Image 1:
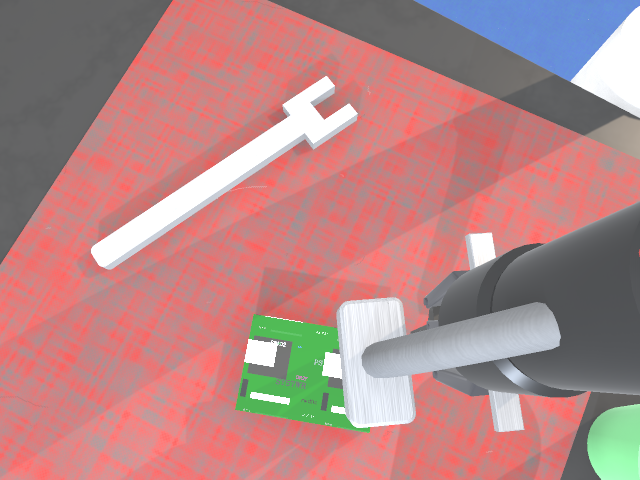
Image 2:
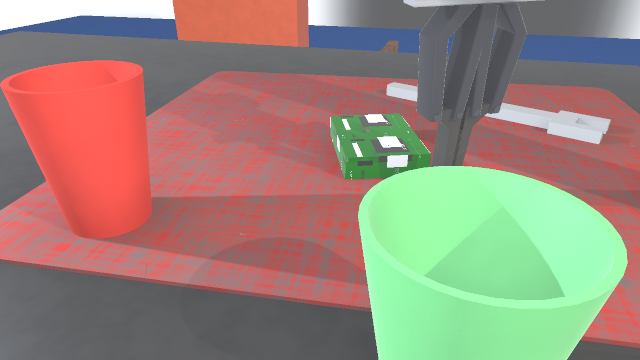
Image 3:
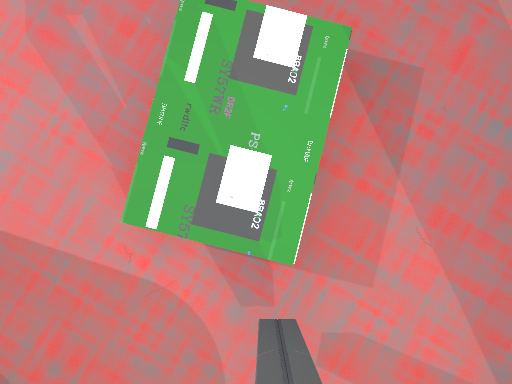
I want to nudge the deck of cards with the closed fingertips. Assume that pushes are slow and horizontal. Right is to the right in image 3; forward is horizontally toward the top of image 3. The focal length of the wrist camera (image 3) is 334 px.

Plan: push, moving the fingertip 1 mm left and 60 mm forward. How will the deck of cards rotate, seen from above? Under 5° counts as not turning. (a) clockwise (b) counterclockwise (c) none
b

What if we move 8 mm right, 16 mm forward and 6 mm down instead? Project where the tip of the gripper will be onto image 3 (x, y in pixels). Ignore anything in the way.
[295, 289]

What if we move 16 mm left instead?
[233, 336]

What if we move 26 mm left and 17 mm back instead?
[205, 383]
